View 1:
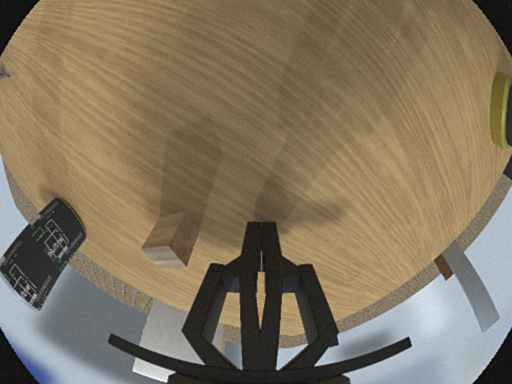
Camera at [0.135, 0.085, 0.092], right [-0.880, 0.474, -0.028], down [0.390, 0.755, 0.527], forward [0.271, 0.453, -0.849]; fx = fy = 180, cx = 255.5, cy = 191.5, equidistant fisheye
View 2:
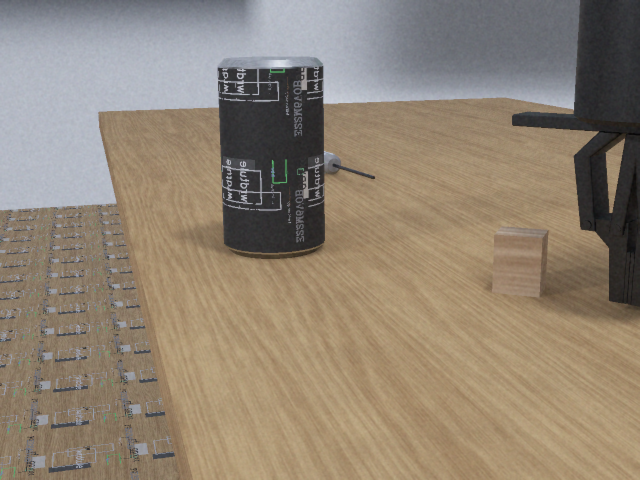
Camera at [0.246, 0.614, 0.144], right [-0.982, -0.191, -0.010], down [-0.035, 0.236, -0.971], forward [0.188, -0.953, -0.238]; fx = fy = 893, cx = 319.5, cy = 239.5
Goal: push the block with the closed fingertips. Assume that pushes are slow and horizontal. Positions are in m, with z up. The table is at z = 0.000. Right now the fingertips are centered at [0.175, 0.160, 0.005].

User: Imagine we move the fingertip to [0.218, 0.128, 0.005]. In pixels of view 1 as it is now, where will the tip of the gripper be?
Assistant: [182, 219]

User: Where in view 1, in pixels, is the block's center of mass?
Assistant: [171, 240]

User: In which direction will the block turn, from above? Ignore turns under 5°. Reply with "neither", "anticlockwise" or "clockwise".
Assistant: anticlockwise

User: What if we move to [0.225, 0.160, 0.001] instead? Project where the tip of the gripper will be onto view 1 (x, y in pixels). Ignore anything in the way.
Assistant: [205, 246]
